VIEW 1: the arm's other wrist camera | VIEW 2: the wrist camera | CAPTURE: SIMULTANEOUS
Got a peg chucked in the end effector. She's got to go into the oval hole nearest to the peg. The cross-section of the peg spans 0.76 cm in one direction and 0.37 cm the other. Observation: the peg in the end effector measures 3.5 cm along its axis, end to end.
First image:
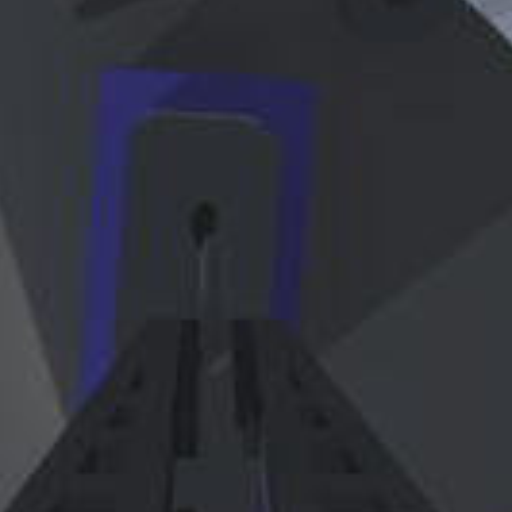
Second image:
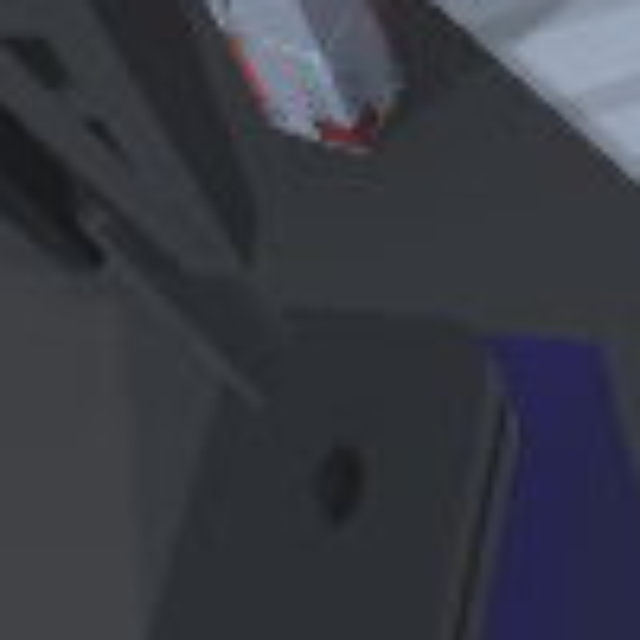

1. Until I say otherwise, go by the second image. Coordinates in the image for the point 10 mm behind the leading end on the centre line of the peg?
[229, 317]
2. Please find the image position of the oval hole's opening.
[339, 483]
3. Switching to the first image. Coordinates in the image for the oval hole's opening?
[204, 228]
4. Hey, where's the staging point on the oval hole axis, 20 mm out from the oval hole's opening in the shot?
[206, 248]
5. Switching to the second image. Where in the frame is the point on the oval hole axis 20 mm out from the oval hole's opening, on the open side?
[282, 397]
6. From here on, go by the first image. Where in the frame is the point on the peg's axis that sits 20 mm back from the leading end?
[214, 301]
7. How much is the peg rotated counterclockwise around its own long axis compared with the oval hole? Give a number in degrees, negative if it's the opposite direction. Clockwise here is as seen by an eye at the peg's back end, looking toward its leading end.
+3.8
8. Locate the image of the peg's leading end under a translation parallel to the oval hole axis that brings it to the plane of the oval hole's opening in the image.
[209, 228]
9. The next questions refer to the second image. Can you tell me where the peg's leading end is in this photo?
[269, 362]
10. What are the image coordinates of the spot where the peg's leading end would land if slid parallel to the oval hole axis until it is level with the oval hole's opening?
[348, 485]
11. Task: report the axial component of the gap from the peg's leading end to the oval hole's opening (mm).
27
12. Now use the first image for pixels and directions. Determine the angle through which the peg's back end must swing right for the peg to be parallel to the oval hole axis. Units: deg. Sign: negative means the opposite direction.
+1.2
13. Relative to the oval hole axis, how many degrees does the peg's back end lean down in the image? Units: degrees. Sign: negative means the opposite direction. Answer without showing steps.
+5.0
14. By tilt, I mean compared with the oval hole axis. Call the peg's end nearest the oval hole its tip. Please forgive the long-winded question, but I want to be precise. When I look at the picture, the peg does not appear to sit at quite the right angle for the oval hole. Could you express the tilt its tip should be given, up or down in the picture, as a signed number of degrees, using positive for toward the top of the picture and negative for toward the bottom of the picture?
-5.0°
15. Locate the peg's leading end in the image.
[214, 258]
